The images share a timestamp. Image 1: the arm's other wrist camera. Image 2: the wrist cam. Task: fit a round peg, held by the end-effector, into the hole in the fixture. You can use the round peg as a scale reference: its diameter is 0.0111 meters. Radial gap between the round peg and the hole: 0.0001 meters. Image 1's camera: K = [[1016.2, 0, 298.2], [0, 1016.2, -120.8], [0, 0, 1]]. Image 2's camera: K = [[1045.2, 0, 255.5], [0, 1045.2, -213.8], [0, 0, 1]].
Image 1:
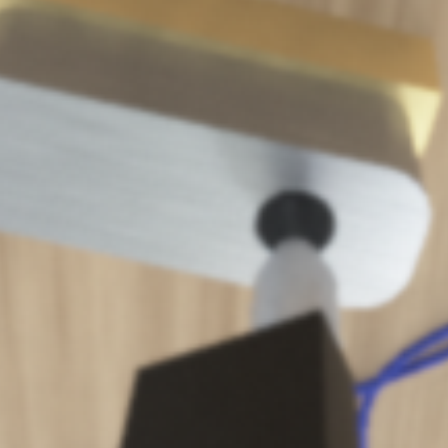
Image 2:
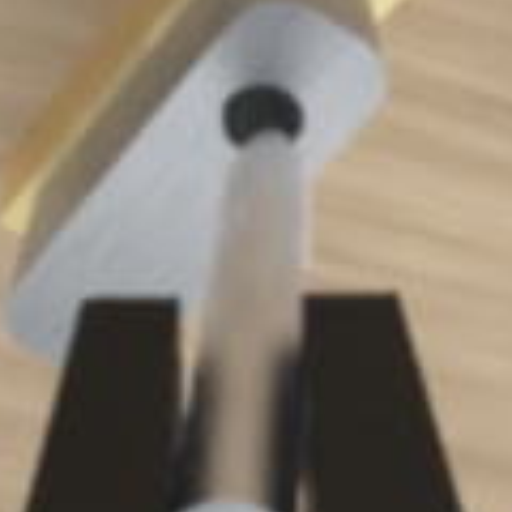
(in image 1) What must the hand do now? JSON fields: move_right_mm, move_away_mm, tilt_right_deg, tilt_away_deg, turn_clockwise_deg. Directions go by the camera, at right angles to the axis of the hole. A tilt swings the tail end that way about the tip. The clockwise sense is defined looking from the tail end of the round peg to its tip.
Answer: {"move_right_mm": -0.1, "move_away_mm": -1.3, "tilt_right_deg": 0, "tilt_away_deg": 4, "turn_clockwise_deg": 0}
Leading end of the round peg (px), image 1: [295, 258]
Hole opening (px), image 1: [294, 226]
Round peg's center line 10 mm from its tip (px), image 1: [295, 304]
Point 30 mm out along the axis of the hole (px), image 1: [294, 390]
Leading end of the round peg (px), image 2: [270, 149]
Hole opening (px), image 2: [261, 121]
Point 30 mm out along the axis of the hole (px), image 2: [261, 294]
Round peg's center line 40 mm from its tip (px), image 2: [244, 414]
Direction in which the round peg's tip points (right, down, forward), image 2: [0.08, -0.30, 0.95]
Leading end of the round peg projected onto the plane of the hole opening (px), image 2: [270, 123]
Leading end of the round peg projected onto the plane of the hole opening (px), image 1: [295, 233]
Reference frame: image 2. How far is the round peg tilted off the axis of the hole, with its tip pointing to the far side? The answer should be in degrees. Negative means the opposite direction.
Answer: +2
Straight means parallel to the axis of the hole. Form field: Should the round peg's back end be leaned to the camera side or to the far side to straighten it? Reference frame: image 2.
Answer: The back end should be leaned 2° to the far side.
